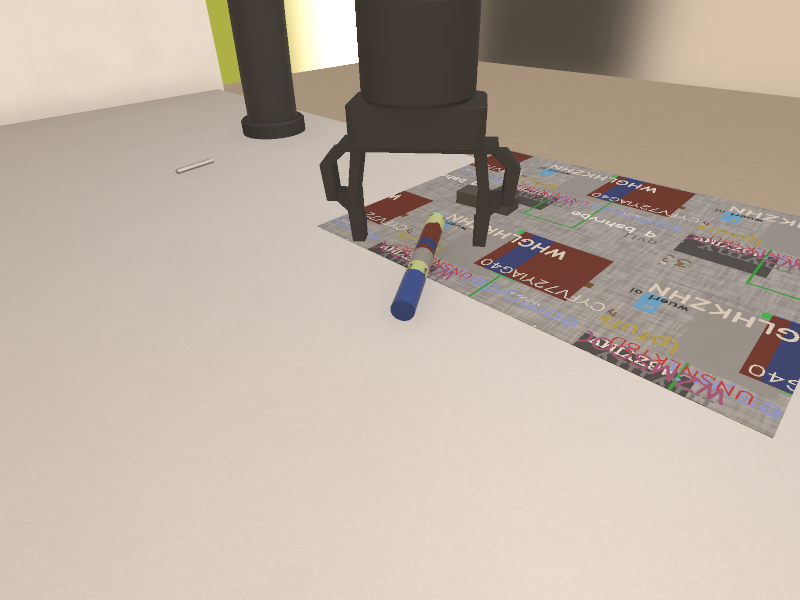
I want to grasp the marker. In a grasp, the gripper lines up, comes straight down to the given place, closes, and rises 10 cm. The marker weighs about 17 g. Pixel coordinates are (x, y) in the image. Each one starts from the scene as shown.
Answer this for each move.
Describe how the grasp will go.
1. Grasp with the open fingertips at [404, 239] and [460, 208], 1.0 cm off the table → It slips out as the fingers close.
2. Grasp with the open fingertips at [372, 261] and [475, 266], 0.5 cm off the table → It's held firmly, and lifts cleanly.
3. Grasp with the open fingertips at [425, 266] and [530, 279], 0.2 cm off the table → A finger hits the marker on the way in.
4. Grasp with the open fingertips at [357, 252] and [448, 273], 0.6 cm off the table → It's held firmly, and lifts cleanly.
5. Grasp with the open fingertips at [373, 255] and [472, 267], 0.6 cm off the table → It's held firmly, and lifts cleanly.
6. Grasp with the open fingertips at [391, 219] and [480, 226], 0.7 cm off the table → It's held firmly, and lifts cleanly.
